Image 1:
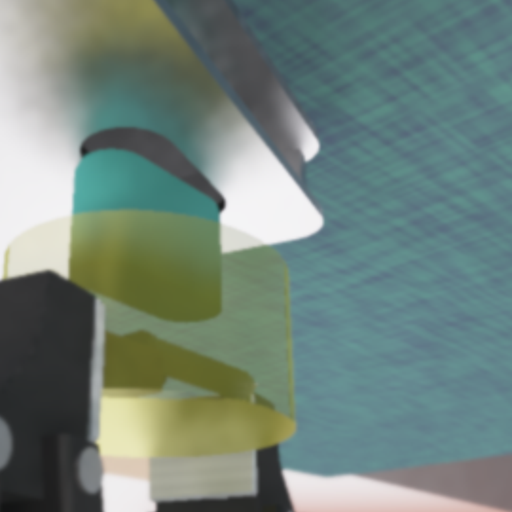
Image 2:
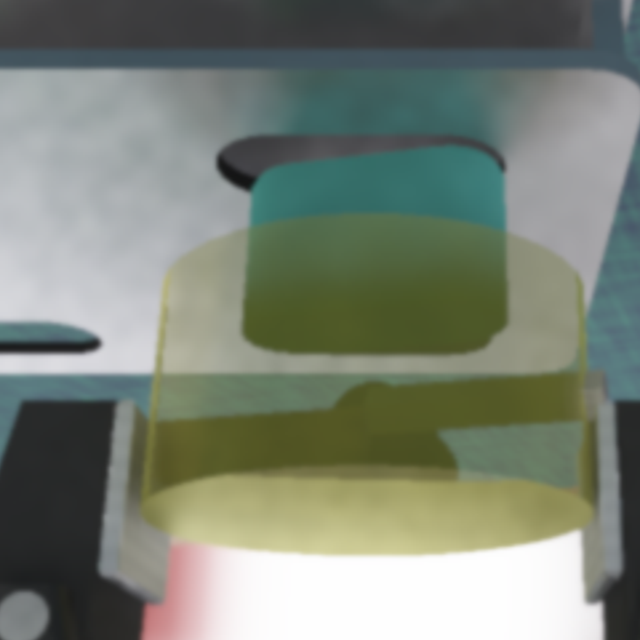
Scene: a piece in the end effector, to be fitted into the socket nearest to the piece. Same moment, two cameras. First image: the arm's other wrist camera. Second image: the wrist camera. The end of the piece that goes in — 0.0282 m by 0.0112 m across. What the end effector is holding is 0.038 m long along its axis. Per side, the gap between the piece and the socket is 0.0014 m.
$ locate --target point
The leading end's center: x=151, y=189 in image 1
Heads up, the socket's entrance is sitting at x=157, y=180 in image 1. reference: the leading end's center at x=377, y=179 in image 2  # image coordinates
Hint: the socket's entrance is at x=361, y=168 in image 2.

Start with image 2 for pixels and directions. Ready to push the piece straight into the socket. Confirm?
No. Roll the piece 13° clockwise, as seen from its tail end. Shift the piece 1.8 mm left and 1.9 mm to the near side. Then guide it straight in.

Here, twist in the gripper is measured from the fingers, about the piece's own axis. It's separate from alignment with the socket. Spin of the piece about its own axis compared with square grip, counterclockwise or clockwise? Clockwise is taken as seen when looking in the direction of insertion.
counterclockwise

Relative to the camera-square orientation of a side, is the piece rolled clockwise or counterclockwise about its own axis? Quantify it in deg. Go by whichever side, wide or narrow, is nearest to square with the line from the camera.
counterclockwise, 17°
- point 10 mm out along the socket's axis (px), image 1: x=156, y=240
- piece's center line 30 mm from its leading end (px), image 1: x=147, y=376
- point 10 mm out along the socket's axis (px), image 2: x=358, y=253
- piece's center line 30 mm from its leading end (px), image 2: x=369, y=445
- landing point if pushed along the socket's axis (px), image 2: x=377, y=177
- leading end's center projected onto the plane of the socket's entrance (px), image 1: x=151, y=187

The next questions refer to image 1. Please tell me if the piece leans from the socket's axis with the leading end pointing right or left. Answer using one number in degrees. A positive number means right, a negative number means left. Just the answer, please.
0
